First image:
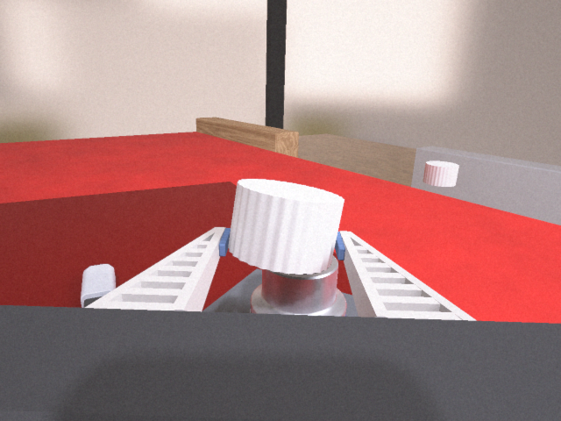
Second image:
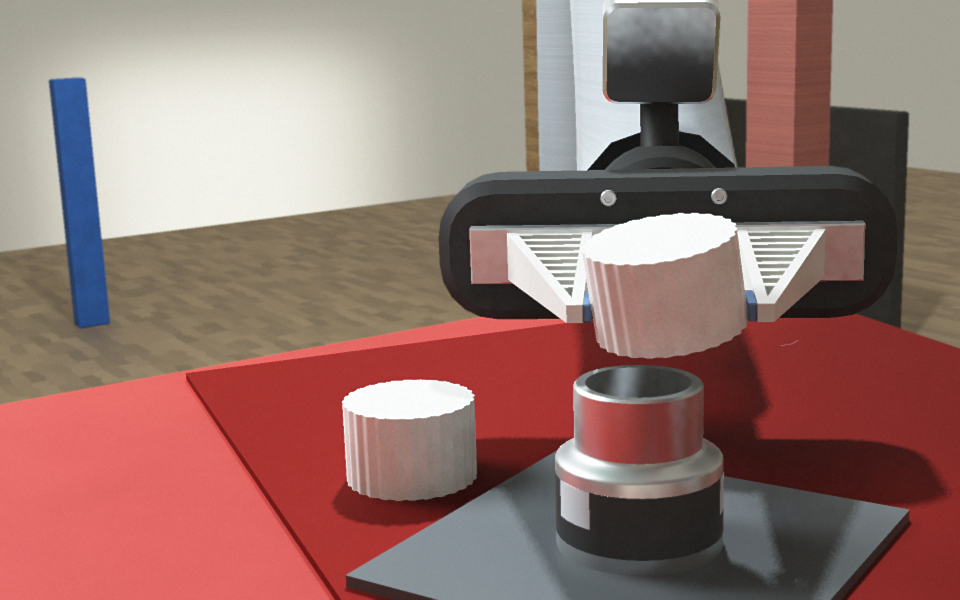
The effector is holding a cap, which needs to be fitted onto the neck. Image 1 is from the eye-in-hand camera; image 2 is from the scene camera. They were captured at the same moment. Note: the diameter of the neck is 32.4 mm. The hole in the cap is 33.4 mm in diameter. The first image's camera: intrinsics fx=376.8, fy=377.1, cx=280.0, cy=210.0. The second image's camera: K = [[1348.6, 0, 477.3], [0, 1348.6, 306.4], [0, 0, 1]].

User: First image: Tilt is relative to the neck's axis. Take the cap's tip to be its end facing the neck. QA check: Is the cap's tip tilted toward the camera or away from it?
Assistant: The tip is tilted 7° toward the camera.
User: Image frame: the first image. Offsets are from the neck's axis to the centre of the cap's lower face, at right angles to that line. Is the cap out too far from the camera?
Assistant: No
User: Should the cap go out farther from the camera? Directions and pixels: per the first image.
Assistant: Yes
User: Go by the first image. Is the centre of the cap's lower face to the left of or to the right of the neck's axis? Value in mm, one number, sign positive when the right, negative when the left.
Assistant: -8
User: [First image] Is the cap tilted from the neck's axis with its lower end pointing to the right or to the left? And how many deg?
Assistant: Left, 8°
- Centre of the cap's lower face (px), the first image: [279, 253]
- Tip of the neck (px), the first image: [300, 259]
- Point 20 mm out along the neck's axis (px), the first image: [302, 215]
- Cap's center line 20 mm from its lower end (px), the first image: [288, 202]
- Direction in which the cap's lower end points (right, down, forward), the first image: [-0.16, 0.96, 0.21]
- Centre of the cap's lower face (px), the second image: [671, 328]
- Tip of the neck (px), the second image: [638, 381]
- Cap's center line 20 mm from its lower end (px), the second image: [661, 255]
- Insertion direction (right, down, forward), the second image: [0.03, 0.97, 0.23]
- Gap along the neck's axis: 10 mm
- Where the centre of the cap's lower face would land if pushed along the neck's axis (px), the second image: [671, 364]
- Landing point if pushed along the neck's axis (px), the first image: [279, 276]
